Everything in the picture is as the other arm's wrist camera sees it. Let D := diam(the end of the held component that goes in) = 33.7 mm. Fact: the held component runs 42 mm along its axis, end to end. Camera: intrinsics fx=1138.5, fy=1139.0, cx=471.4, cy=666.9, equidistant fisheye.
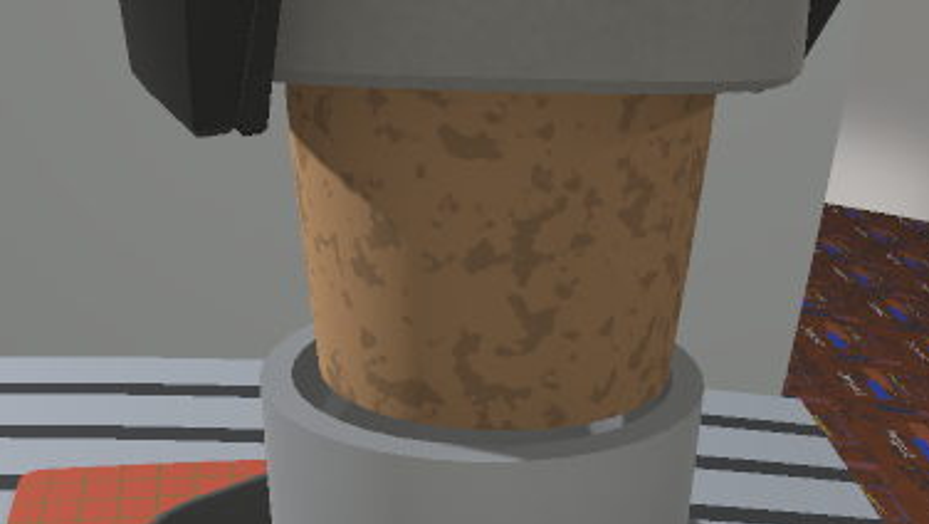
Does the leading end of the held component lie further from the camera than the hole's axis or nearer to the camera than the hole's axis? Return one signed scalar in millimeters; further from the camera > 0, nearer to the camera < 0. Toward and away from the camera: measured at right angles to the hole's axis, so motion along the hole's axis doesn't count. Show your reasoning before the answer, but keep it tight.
Leading end at [494, 357], hole at [482, 363]
Gap along the axis ≈ 1.4 mm
Pushed straight in, it lands at [493, 372]
Its miss has a component of 8.9 px nearer to the camera
Scale that way ≈ 4.15 px/mm
Offset = 8.9 / 4.15 = 2.1 mm
Final answer: -2.1
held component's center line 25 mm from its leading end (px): [500, 74]
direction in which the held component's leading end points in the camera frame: [-0.01, 0.80, 0.60]
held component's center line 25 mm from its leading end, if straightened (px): [500, 74]
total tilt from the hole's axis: 0°
